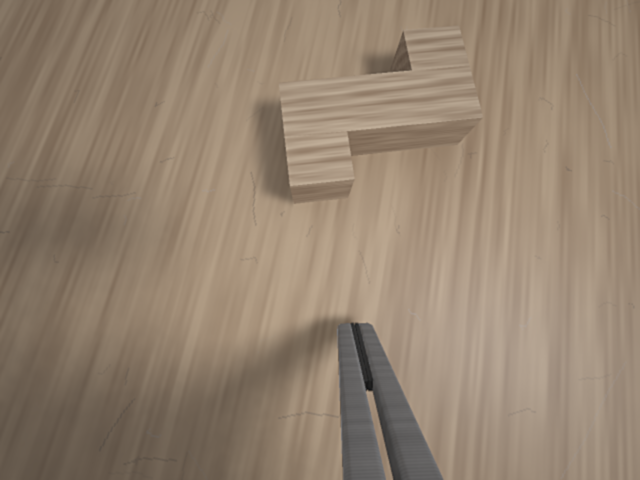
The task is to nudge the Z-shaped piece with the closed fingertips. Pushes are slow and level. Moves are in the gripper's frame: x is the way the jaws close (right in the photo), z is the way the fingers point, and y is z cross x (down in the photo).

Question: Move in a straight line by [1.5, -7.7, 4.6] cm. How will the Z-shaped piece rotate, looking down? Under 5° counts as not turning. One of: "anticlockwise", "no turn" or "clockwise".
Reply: no turn

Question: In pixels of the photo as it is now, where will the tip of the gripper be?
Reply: [377, 122]

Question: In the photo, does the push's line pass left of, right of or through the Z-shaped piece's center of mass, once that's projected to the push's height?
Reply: Through it

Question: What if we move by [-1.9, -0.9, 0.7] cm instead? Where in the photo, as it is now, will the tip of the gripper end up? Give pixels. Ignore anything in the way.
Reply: [304, 299]

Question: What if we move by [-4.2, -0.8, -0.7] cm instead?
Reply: [239, 323]
